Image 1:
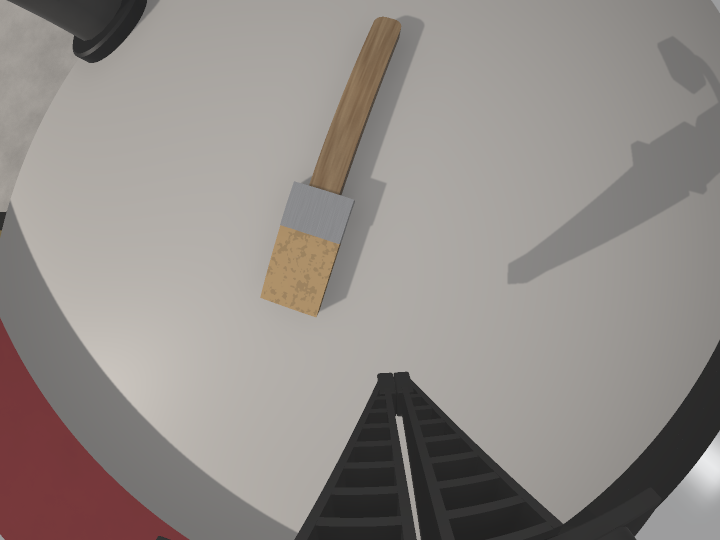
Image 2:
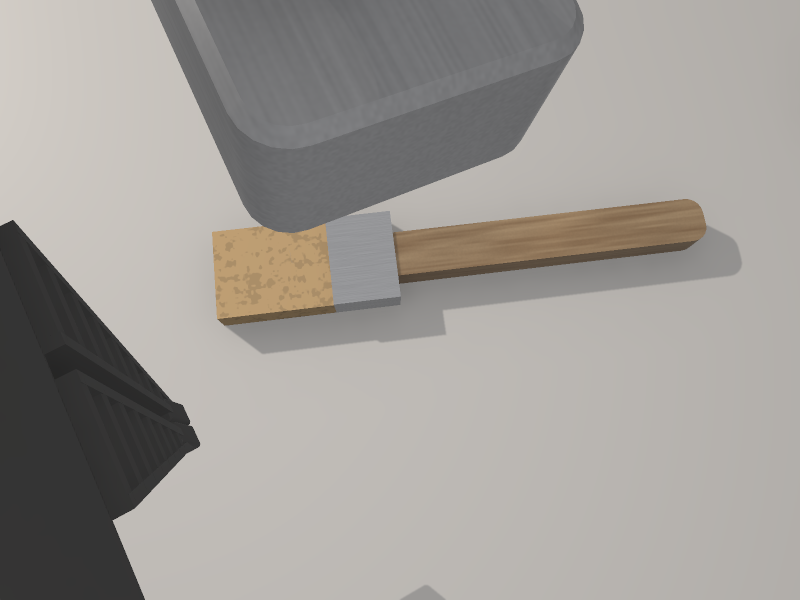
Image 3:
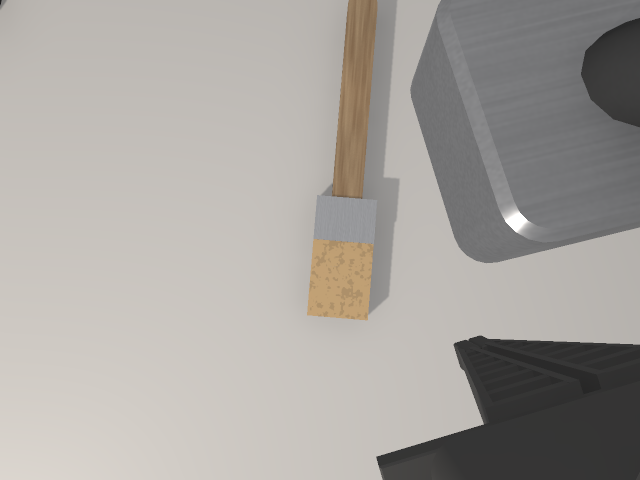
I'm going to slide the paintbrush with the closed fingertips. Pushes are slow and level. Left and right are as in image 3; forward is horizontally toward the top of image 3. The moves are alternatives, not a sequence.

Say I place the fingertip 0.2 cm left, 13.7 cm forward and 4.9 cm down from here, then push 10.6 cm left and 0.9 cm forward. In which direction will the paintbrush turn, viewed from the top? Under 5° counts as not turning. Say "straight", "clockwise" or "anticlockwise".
anticlockwise

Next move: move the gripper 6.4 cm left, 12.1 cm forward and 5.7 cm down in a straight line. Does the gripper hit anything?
Yes

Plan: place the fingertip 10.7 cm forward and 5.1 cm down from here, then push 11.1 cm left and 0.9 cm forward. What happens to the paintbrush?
It slides, and turns counterclockwise by about 45° (seen from above).

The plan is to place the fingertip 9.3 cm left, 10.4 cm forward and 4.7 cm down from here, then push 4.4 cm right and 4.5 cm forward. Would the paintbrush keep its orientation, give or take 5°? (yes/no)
no

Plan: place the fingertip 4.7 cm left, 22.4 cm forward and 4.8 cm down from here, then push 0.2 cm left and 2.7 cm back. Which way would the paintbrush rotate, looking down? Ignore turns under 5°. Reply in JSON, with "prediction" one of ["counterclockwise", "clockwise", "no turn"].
{"prediction": "no turn"}

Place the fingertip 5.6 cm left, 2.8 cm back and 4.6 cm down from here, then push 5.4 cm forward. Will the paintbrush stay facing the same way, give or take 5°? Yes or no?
Yes

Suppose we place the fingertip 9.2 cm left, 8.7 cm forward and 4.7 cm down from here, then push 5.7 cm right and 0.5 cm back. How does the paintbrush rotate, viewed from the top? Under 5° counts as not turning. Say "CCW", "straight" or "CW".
CCW
